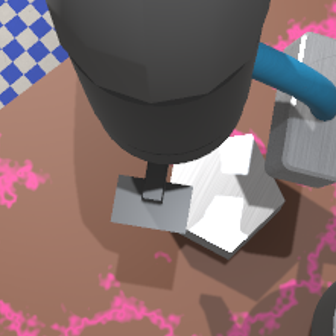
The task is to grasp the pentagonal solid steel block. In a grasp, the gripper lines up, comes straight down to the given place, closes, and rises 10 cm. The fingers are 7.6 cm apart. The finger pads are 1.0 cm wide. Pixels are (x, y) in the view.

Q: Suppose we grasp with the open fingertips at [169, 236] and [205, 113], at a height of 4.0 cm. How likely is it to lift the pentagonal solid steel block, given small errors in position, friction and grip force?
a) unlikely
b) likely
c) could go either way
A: a
